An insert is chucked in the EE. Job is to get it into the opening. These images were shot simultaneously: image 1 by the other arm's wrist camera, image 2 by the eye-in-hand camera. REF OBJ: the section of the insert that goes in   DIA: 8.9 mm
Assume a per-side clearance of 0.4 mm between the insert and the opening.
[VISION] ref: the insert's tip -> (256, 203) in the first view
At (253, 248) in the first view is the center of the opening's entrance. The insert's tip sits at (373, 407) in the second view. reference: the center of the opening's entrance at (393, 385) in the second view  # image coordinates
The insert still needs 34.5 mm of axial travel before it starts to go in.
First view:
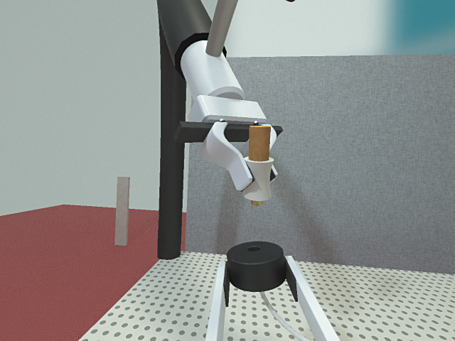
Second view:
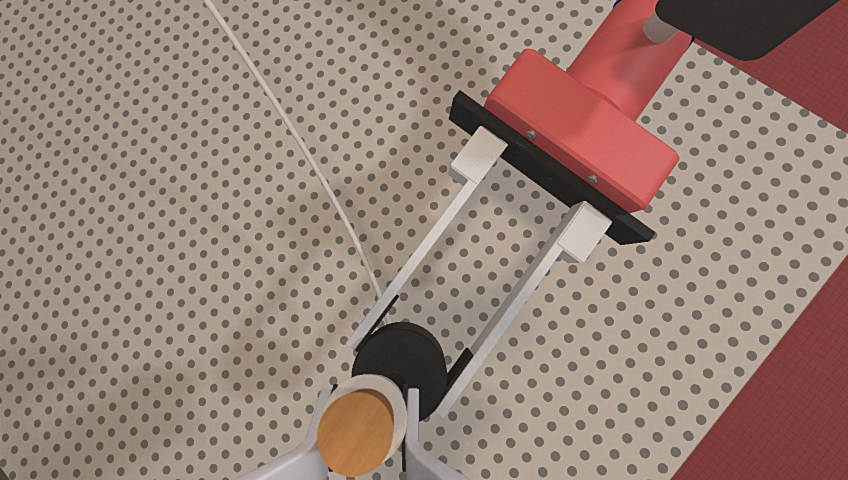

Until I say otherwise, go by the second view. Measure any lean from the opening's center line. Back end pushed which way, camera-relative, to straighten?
Away from the camera.
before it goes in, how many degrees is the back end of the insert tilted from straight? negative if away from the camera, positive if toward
+17°
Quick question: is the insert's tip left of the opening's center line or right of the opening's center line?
Left
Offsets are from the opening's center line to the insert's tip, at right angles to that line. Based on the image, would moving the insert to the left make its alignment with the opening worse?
Yes
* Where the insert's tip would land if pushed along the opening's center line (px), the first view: (261, 248)
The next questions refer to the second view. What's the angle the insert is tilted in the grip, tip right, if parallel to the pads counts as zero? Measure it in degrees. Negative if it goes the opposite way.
-4
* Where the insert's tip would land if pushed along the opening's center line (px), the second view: (384, 376)
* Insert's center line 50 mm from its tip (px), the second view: (359, 427)
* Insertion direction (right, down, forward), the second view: [0.00, 0.05, 1.00]
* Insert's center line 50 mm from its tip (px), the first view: (259, 137)
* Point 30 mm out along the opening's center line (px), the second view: (386, 414)
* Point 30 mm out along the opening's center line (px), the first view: (249, 209)
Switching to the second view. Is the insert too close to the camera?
Yes.
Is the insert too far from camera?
No
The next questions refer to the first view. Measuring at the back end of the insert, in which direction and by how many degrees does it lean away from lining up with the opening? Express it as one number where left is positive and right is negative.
-8°
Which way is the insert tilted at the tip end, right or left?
Left
